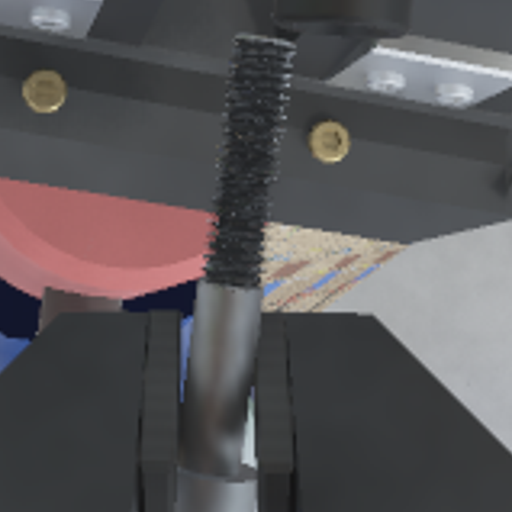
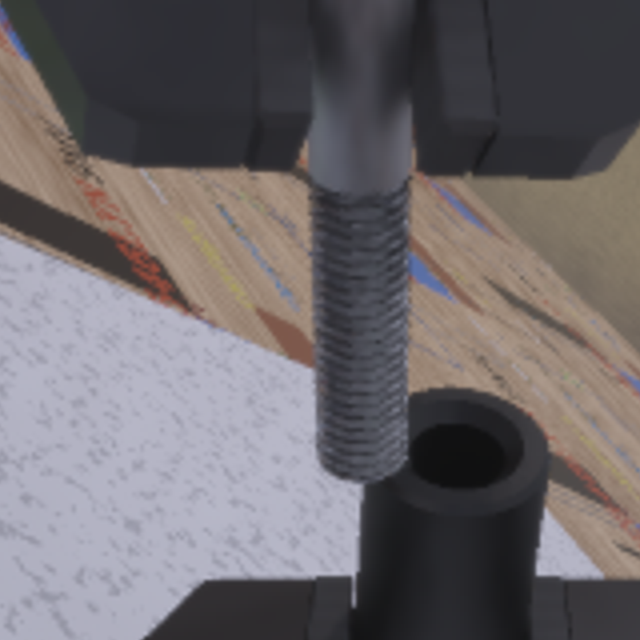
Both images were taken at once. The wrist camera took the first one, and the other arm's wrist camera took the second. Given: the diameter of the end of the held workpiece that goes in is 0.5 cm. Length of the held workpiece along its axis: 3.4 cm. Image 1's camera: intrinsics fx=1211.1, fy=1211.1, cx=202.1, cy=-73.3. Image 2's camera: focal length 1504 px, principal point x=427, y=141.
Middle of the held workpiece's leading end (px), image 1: x=264, y=39
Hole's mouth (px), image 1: x=341, y=30
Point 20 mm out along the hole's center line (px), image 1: x=321, y=308
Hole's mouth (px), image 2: x=458, y=443
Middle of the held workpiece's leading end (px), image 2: x=362, y=452
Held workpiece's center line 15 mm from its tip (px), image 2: x=360, y=220
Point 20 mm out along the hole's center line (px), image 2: x=489, y=128
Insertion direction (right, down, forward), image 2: [-0.06, 0.86, 0.51]
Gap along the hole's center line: 1.0 mm
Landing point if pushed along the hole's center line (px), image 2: x=361, y=467
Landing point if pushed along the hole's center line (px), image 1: x=265, y=25
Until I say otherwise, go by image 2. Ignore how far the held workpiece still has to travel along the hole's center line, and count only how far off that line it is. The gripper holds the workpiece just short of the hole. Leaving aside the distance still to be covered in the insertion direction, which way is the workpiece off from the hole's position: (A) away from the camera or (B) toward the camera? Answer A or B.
B
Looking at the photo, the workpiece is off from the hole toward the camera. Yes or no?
Yes
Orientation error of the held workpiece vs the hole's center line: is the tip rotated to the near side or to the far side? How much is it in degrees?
1° to the far side
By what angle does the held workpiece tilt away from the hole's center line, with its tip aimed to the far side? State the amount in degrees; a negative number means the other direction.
1
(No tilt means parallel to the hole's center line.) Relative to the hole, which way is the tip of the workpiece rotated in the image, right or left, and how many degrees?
Right, 3 degrees
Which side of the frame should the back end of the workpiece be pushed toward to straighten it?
Right
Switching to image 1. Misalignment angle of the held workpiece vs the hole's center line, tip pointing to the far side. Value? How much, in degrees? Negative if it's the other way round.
0
